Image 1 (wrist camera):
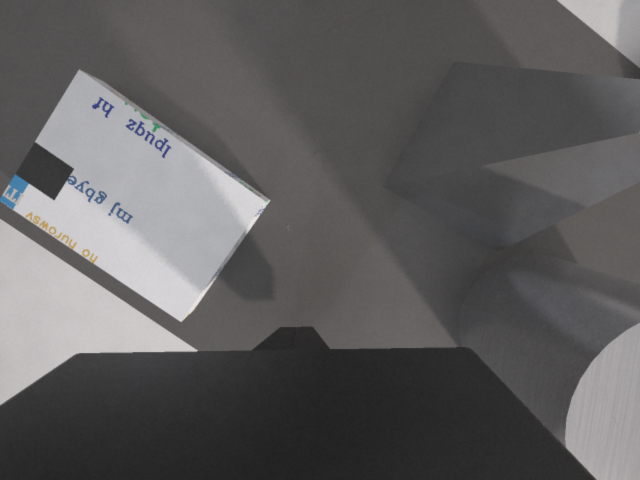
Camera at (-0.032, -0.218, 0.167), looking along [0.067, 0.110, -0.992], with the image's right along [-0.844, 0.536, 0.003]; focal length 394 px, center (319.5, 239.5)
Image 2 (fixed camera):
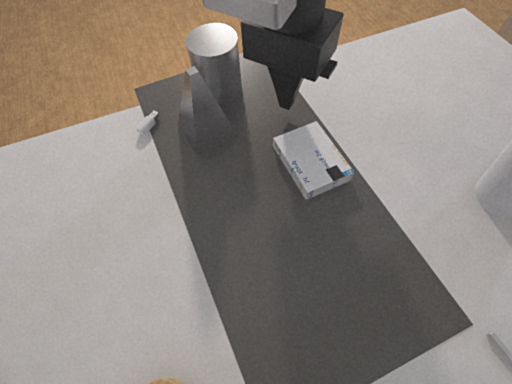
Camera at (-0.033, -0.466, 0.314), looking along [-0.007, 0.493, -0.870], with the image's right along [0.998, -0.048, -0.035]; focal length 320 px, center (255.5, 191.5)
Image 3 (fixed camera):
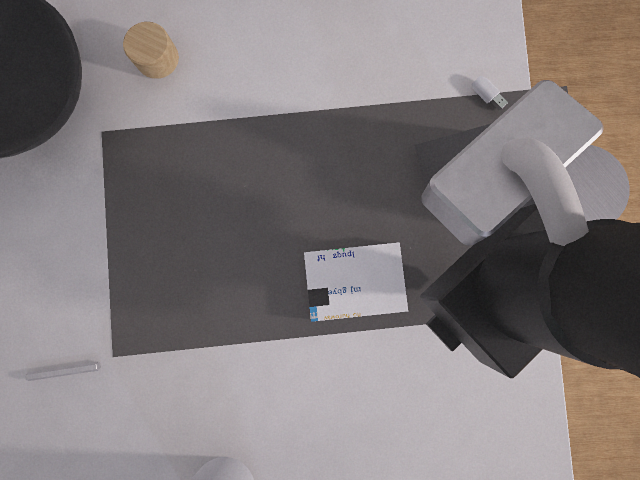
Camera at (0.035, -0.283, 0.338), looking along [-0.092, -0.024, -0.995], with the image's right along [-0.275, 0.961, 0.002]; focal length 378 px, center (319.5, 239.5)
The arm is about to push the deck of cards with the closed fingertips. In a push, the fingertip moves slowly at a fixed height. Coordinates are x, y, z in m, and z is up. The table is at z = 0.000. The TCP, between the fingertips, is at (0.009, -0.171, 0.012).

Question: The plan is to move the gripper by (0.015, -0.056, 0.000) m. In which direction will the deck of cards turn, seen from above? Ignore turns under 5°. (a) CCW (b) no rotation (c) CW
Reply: b
